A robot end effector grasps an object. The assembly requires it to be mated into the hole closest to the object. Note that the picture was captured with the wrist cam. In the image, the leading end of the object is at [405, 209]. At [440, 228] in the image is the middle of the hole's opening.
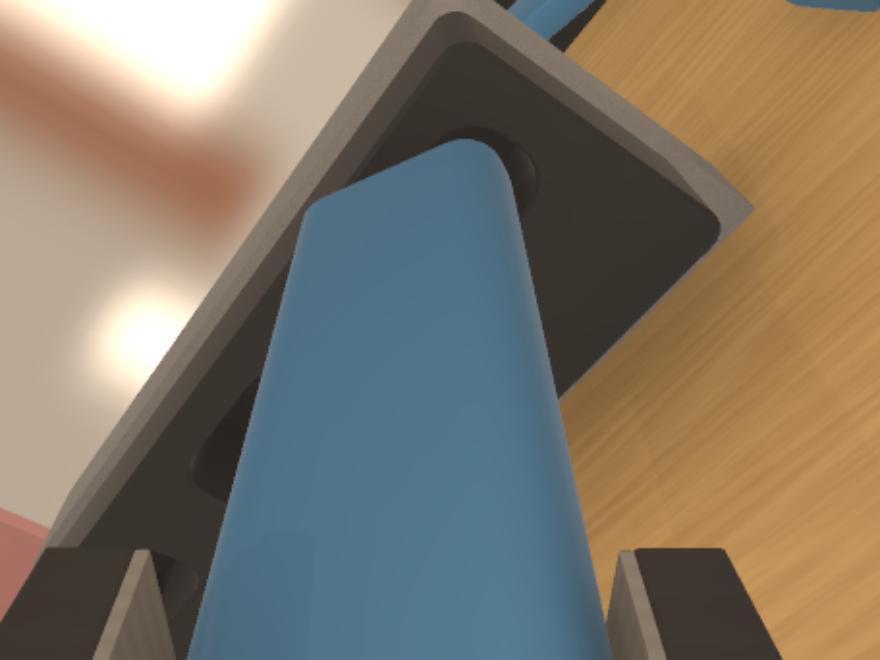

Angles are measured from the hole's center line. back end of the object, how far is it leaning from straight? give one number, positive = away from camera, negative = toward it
+4.8°
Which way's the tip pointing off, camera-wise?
Toward the camera.
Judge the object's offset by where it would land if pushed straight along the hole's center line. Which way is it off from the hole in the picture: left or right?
Left
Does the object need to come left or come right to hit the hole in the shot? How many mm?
Right, 5.5 mm
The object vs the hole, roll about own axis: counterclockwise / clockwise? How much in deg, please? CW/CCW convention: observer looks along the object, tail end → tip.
27.7° clockwise
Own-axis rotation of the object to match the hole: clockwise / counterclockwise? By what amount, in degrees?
27.7° counterclockwise
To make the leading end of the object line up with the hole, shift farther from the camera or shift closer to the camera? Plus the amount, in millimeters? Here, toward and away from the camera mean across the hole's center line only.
6.9 mm farther
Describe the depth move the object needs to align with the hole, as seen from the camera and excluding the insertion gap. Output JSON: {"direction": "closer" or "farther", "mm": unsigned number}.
{"direction": "farther", "mm": 6.9}
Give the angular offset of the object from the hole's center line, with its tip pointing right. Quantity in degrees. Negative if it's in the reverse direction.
2.0
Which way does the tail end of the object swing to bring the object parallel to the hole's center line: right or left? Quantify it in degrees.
2.0° right
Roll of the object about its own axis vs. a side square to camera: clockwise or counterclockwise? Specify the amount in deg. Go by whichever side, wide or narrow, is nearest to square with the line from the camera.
29.0° counterclockwise
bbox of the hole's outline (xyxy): [350, 129, 536, 315]
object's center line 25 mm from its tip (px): [401, 310]
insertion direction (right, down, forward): [-0.02, -0.43, 0.90]
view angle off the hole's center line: 28.2°
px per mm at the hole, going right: 5.9
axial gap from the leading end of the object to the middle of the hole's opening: 5.7 mm
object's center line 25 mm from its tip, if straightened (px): [407, 297]
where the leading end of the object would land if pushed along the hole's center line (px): [405, 193]
